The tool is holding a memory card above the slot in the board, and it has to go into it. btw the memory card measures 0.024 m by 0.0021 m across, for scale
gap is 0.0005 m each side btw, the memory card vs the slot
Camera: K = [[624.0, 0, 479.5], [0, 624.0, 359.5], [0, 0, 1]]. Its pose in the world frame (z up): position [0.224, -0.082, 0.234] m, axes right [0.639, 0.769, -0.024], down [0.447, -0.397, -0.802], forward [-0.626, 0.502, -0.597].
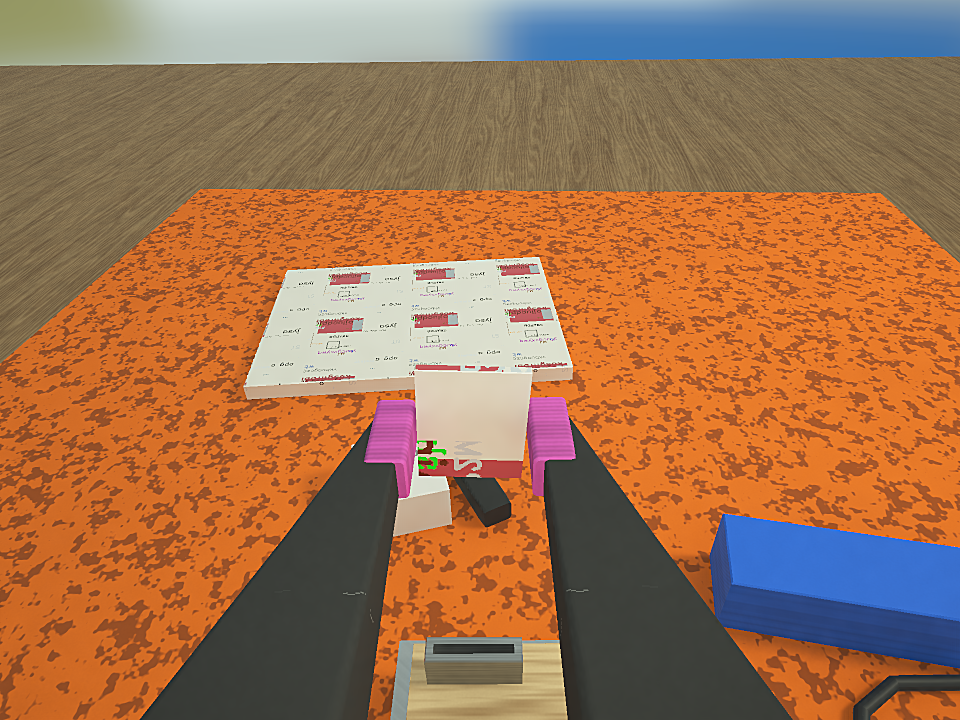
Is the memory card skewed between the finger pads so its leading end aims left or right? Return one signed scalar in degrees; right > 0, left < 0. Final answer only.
-3
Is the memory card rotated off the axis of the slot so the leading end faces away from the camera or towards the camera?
away
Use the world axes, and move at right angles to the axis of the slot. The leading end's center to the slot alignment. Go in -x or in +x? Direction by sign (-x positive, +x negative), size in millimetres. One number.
0
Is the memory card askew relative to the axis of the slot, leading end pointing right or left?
left
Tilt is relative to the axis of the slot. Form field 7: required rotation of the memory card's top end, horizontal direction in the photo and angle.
Left, 3°
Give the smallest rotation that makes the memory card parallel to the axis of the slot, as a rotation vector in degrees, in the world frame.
[2, -3, 0]
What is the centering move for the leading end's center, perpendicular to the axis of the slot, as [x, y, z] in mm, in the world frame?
[-0.1, -1.8, 0.0]
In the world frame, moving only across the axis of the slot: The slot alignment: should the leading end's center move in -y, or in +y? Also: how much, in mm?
-y, 2 mm
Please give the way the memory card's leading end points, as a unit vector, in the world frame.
[-0.05, -0.03, -1.00]
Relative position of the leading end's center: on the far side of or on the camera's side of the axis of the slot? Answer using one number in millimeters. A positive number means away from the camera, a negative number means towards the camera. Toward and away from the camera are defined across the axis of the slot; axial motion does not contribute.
+1
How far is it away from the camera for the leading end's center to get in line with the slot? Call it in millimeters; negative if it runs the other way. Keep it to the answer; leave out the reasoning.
-1
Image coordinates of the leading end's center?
(470, 474)
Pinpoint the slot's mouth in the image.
(473, 648)
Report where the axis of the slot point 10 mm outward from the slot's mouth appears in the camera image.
(472, 631)
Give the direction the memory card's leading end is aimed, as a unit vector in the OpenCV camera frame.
[-0.03, 0.79, 0.62]
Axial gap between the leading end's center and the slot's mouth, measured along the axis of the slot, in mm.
76 mm
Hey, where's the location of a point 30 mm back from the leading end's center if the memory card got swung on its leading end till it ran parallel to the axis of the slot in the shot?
(465, 373)
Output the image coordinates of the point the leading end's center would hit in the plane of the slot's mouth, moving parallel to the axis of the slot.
(478, 645)
